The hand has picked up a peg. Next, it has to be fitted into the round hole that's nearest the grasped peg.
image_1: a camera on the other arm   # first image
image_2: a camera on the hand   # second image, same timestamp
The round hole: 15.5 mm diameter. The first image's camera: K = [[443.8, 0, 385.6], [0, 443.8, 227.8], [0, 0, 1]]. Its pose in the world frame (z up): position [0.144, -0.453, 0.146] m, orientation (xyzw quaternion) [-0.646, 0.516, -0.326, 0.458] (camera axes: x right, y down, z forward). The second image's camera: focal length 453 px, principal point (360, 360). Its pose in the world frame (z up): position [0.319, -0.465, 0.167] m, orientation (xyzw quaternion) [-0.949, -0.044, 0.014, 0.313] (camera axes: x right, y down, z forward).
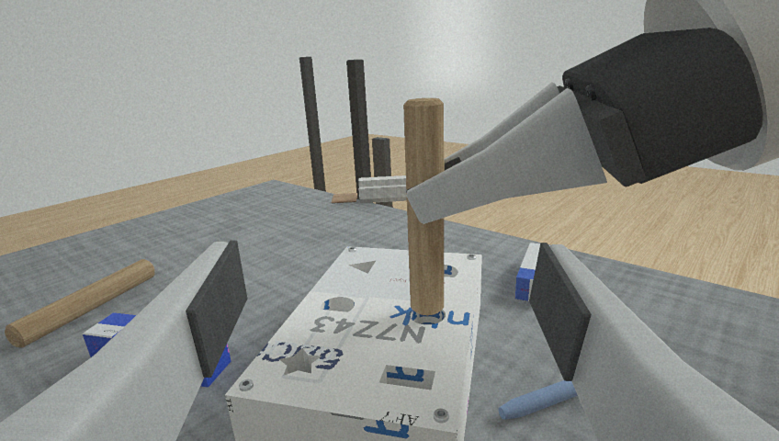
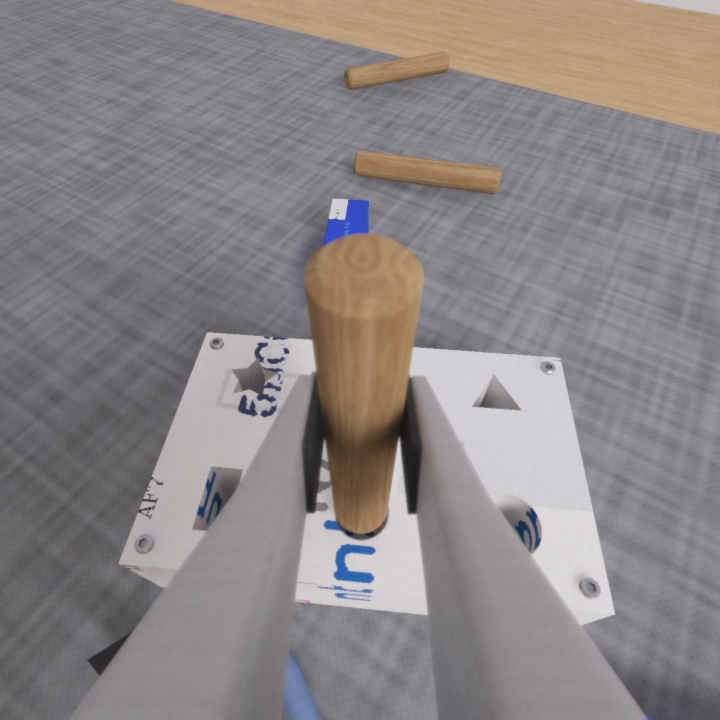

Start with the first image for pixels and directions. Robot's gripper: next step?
It's lined up and straight, so slide it straight in.
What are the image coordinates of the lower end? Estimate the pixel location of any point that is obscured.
(427, 308)
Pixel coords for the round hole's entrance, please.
(427, 314)
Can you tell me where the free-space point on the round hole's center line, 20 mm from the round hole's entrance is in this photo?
(426, 275)
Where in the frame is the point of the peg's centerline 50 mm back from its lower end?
(425, 203)
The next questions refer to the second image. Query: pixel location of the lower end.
(361, 507)
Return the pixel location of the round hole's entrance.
(361, 511)
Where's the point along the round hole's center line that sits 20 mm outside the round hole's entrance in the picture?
(361, 486)
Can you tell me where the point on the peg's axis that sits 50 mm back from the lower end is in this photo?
(362, 423)
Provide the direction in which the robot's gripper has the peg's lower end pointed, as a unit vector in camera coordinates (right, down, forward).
[0.00, 0.60, 0.80]
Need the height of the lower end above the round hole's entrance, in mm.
3.4 mm
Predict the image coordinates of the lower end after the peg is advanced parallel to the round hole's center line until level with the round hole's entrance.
(360, 511)
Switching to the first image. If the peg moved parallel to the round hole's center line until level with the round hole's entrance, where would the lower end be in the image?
(427, 314)
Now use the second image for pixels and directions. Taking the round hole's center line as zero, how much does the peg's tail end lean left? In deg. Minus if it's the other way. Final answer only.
0
